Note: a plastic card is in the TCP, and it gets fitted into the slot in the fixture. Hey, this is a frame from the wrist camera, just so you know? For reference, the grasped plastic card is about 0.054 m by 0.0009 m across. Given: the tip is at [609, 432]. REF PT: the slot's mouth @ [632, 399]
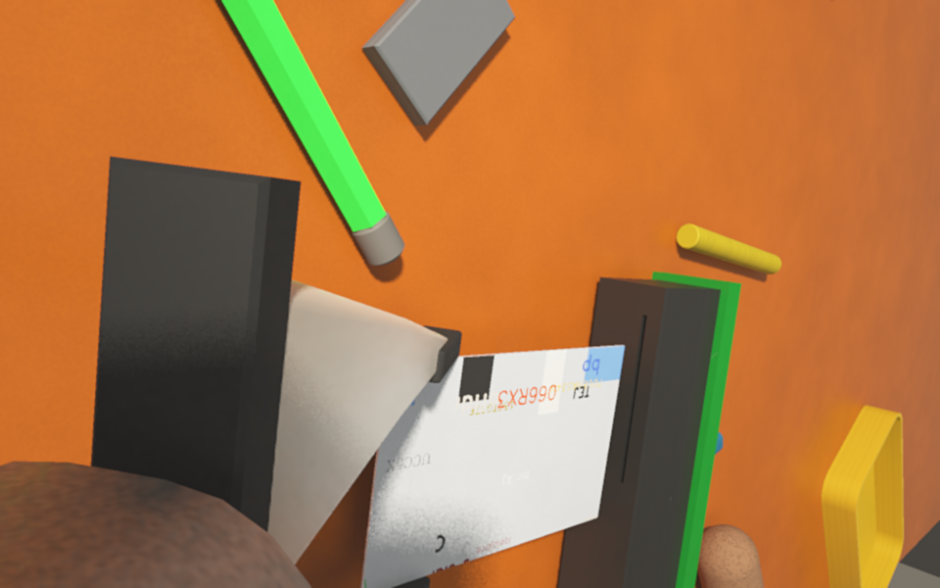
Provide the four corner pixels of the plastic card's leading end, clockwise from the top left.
[621, 349], [624, 350], [598, 513], [596, 511]

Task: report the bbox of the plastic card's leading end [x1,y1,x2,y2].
[596, 349, 624, 513]

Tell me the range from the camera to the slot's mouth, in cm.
22.8 cm

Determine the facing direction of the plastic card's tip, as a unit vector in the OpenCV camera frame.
[0.74, 0.01, 0.68]

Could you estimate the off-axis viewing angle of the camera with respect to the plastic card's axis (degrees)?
37.3

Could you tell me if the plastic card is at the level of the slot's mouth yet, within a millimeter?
No

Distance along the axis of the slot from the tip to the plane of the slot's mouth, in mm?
14 mm

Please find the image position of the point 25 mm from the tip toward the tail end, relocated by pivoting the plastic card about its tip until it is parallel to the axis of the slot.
[558, 444]

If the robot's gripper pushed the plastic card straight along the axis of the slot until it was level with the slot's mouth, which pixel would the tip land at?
[635, 426]

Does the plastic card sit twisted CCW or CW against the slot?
It sits twisted 1.6° CW.

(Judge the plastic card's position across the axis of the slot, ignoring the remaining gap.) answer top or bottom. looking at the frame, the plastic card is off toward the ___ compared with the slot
bottom

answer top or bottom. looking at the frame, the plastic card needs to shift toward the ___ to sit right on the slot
top

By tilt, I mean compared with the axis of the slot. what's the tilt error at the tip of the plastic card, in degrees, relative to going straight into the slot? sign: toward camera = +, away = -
+2.2°

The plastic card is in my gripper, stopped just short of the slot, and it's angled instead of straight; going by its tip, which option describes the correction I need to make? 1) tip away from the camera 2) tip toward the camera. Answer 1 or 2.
1
